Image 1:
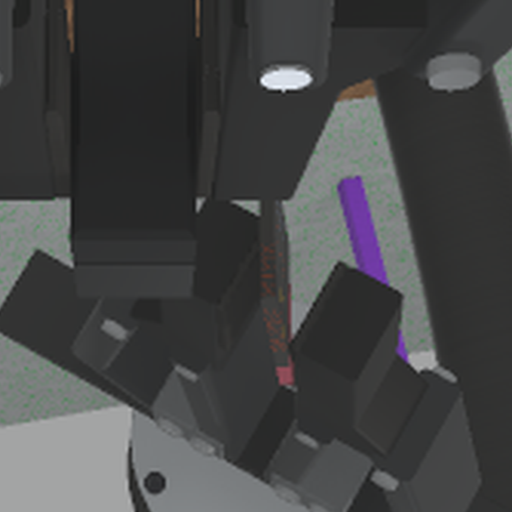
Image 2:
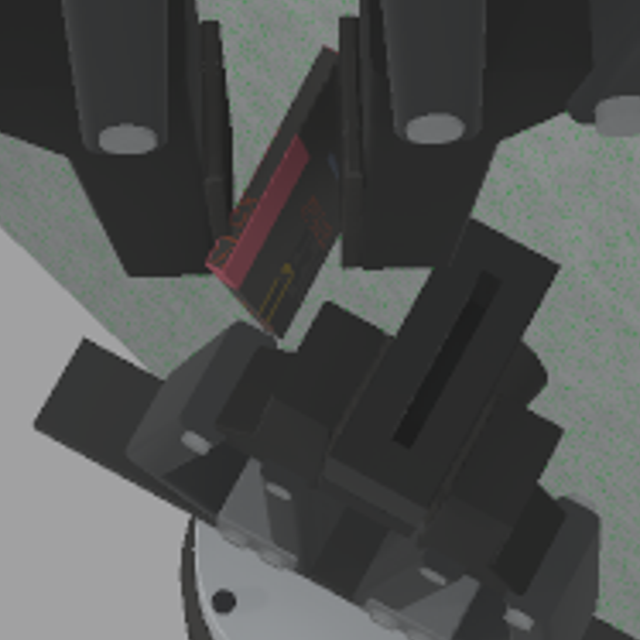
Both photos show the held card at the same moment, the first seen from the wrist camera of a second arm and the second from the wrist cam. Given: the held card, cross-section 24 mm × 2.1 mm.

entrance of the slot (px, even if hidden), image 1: [134, 160]
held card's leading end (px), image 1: [266, 218]
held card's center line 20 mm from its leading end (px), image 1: [278, 280]
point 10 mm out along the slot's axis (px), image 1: [135, 187]
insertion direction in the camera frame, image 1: [0.00, -0.19, -0.98]
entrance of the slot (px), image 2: [446, 358]
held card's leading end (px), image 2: [324, 243]
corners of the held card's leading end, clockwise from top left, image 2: [367, 147], [383, 154], [282, 340], [266, 332]
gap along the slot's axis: 20.0 mm
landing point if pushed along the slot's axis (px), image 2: [315, 295]
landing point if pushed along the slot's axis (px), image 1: [278, 167]
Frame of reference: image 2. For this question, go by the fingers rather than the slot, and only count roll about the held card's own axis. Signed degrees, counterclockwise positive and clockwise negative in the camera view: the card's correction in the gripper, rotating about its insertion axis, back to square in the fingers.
31°
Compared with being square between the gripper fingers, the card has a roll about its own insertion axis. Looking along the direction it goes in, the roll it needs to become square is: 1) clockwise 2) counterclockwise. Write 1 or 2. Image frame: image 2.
2
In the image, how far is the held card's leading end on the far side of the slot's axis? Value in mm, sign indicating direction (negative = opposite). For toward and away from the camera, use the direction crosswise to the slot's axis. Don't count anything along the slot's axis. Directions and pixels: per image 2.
+2.4
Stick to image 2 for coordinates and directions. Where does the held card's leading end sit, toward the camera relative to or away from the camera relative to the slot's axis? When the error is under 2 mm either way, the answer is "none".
away
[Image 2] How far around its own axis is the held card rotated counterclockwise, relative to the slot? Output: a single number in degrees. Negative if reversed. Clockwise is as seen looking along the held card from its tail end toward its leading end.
-1
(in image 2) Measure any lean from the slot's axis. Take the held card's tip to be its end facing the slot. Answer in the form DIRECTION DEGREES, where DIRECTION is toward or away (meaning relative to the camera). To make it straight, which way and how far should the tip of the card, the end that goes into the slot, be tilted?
toward 7
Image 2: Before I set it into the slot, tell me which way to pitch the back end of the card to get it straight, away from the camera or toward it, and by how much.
Away from the camera by 7°
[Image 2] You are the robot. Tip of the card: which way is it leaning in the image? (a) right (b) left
a
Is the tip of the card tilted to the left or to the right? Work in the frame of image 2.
The tip is tilted to the right.
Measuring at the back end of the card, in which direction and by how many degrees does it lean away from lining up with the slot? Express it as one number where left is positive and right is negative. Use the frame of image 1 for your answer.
-10°
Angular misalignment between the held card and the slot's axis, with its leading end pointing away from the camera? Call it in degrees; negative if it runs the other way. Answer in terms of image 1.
+8
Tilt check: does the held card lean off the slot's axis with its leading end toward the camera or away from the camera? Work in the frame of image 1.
away
